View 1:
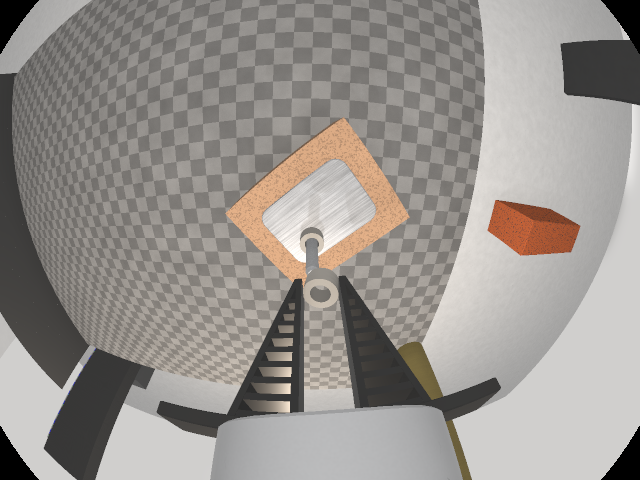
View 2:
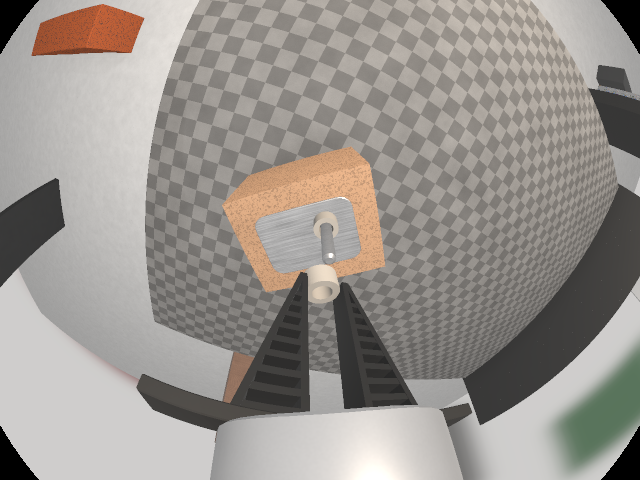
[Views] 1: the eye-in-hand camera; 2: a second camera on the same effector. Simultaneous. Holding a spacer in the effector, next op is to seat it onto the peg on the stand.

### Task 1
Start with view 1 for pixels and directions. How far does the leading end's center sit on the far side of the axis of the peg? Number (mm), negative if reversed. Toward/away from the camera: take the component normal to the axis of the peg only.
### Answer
-3.2
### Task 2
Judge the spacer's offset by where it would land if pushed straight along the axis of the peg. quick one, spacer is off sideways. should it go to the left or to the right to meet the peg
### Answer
to the left
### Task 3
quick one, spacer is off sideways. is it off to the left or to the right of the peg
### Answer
to the right
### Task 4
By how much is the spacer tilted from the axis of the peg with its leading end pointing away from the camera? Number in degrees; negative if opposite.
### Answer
+4
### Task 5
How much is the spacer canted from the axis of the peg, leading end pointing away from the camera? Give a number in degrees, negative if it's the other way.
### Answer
+4
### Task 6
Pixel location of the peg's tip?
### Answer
[312, 273]
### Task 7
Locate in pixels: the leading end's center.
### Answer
[322, 281]
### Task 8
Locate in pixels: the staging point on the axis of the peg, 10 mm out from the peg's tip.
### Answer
[312, 282]
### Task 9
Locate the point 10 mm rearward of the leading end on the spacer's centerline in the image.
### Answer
[320, 291]
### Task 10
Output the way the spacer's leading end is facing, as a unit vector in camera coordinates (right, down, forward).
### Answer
[0.11, -0.37, 0.92]
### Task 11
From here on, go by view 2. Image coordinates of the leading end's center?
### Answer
[319, 276]
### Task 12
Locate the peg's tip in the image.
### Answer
[329, 260]
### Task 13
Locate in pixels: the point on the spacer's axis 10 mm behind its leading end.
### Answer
[321, 289]
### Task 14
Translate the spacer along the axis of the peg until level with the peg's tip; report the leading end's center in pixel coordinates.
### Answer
[318, 262]
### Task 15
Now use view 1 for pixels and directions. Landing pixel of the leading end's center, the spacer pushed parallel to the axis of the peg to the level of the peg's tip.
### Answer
[321, 269]
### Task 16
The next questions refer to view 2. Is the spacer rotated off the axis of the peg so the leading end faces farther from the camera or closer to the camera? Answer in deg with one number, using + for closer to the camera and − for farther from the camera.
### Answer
+7
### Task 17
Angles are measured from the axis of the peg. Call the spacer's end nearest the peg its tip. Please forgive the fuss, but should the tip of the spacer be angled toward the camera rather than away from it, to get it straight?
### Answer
No
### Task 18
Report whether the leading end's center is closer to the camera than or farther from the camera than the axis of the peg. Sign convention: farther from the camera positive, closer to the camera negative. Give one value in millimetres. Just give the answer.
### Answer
+0.4
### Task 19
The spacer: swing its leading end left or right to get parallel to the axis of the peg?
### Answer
Right
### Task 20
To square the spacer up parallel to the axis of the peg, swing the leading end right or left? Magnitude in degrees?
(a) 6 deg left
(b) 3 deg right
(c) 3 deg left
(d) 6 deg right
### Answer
d
